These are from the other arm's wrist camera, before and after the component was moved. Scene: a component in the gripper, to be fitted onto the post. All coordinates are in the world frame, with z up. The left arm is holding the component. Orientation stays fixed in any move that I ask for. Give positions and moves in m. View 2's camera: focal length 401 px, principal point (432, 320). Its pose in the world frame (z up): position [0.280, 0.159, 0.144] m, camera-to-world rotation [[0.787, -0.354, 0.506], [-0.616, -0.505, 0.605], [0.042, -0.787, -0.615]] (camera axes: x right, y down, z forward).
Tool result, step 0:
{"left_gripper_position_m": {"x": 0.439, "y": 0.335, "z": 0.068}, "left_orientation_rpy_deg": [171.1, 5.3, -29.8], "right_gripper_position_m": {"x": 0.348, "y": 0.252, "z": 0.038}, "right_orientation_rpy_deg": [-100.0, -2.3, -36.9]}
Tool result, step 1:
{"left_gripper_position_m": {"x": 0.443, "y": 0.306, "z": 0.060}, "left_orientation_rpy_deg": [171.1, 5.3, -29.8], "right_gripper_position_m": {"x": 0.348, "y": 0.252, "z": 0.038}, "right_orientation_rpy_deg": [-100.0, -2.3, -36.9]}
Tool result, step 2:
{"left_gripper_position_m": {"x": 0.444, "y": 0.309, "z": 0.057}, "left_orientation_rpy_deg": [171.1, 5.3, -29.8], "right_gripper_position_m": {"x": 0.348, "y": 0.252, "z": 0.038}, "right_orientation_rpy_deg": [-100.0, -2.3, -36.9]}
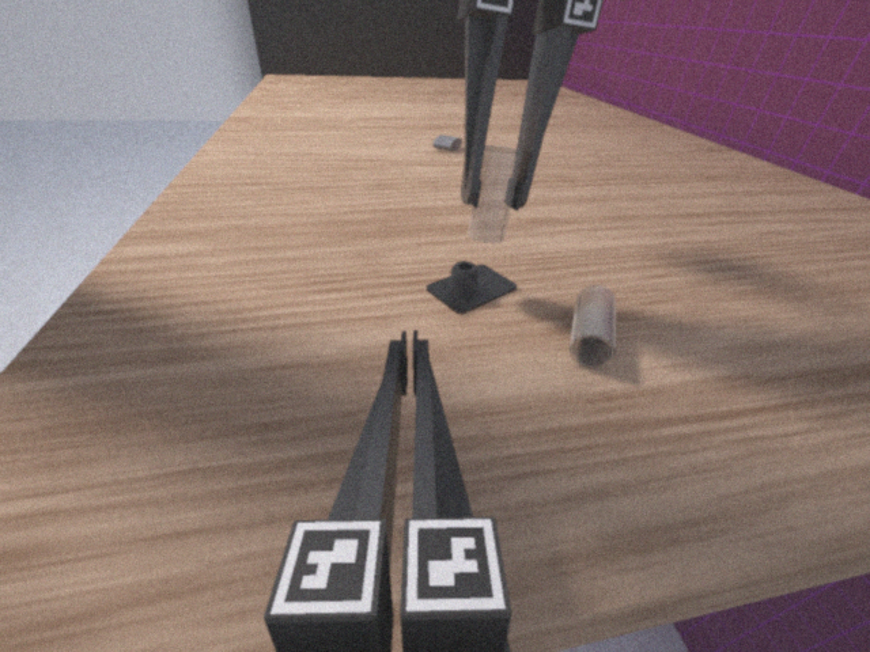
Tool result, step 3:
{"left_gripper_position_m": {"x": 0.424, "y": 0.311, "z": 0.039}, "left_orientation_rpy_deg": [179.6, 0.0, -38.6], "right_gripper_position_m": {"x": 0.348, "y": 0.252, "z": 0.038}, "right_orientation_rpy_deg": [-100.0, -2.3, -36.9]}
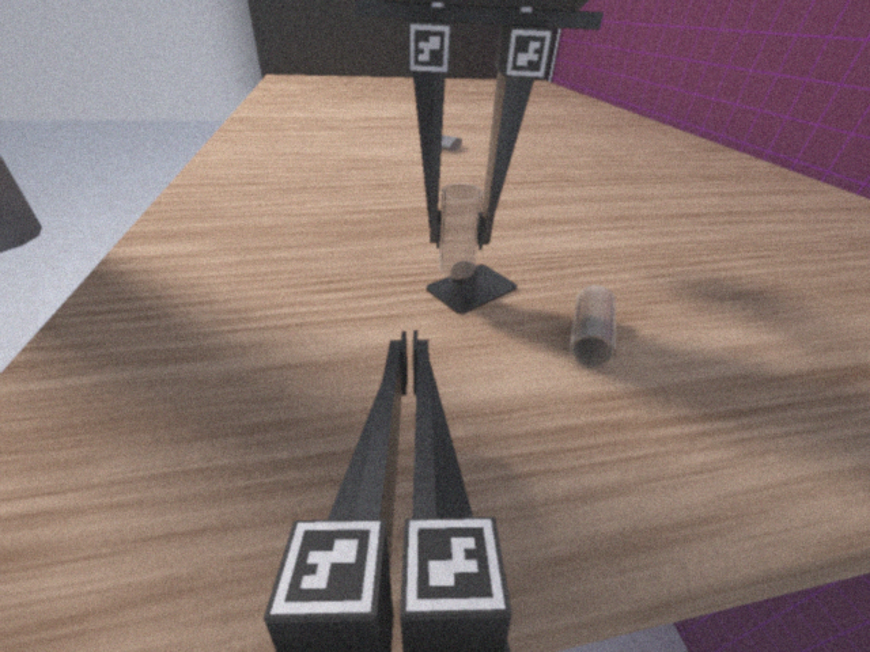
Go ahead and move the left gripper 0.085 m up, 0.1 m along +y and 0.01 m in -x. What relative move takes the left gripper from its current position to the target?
{"x": -0.010, "y": 0.100, "z": 0.085}
